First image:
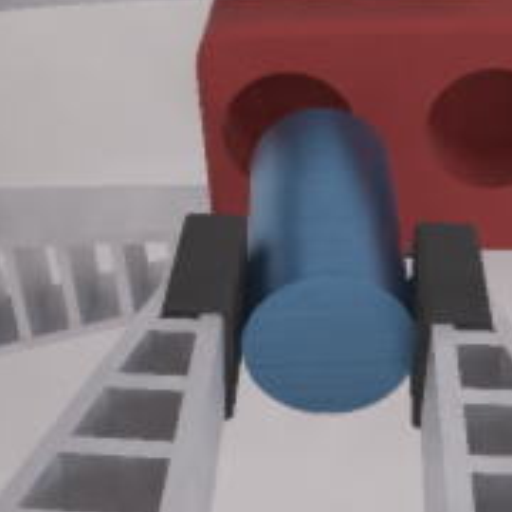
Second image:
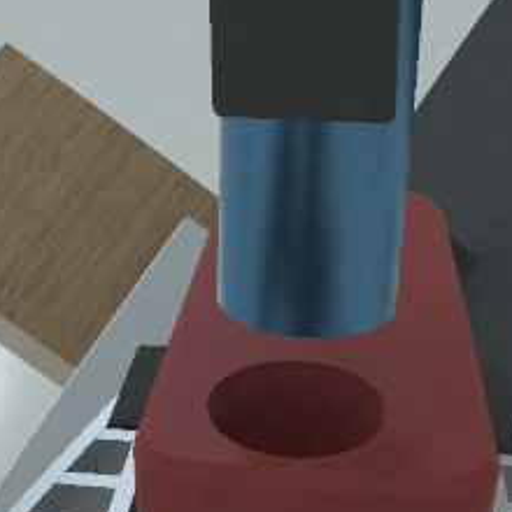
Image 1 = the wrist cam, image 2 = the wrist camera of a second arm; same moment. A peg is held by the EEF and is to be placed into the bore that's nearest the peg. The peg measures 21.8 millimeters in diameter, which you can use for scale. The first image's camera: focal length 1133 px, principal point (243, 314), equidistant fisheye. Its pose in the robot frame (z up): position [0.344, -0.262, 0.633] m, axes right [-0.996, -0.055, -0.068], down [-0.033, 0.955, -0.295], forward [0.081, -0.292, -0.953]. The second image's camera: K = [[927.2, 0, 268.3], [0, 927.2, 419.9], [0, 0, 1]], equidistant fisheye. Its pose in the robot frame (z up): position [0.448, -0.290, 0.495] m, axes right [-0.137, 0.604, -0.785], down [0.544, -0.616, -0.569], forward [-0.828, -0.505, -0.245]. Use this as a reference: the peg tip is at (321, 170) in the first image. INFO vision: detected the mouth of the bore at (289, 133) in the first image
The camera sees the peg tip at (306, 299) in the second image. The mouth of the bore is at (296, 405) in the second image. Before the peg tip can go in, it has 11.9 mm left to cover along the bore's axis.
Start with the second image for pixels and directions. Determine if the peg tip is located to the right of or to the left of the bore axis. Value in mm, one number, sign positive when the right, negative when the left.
0.6
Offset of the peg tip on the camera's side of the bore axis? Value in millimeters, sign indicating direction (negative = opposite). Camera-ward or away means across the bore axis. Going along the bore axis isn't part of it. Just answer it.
-5.4
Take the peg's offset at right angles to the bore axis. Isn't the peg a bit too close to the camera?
No
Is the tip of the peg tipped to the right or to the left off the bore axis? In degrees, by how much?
Left, 1°
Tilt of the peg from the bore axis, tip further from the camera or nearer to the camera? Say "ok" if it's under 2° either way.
Nearer
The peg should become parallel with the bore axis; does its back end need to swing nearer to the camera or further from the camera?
Nearer
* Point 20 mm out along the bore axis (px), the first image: (282, 195)
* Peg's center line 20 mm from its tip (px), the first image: (324, 240)
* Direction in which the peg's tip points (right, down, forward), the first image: [0.03, -0.60, 0.80]
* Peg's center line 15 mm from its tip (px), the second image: (313, 181)
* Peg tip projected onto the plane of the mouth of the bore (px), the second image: (302, 382)
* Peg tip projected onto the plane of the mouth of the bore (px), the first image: (322, 134)
